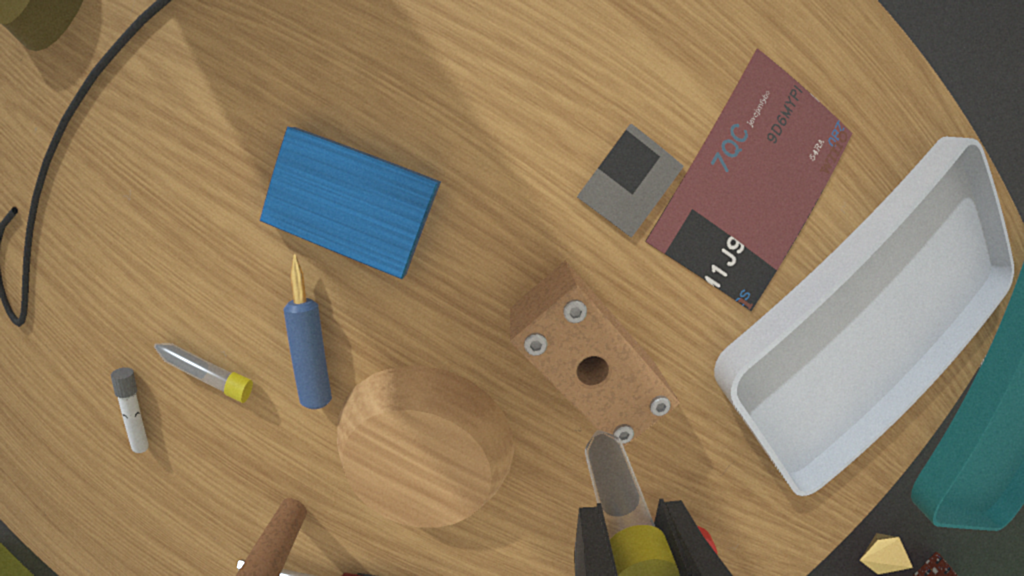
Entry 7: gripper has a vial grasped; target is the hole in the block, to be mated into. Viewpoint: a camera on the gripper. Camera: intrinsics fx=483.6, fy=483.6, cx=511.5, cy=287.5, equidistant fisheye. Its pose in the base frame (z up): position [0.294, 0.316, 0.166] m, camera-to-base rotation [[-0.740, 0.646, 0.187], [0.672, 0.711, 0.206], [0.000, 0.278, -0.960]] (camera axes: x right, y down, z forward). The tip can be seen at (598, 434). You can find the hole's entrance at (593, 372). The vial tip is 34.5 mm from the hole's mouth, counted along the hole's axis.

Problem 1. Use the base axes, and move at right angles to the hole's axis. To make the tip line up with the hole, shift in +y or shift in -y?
+y
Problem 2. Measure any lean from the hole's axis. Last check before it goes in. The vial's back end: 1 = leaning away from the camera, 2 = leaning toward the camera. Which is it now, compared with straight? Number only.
2
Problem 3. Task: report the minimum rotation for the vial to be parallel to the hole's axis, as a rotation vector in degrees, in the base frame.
[-4, 3, 0]
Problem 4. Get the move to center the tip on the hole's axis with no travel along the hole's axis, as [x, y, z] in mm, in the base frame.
[-3.0, 2.5, 0.0]
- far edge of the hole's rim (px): (597, 385)
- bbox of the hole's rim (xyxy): [576, 357, 609, 386]
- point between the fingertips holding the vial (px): (625, 525)
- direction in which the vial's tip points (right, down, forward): [0.01, -0.19, 0.98]
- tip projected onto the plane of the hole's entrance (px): (580, 372)
